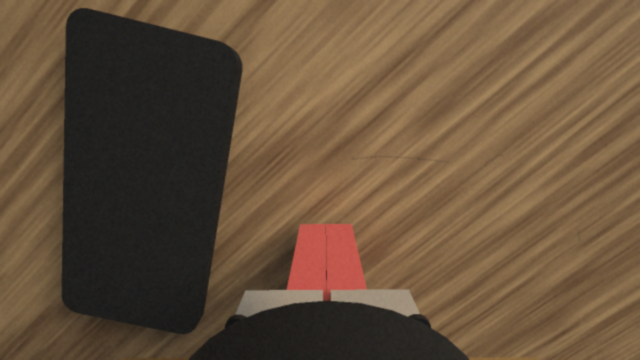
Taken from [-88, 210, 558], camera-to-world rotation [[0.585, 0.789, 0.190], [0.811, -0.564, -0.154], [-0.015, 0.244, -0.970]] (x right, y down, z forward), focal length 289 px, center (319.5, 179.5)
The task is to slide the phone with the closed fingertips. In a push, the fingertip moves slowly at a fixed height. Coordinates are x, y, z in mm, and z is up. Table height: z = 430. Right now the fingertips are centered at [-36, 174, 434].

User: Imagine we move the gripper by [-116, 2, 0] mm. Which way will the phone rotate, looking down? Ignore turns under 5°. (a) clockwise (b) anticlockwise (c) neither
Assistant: b

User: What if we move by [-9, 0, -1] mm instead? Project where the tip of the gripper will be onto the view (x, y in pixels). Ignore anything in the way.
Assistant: [315, 231]
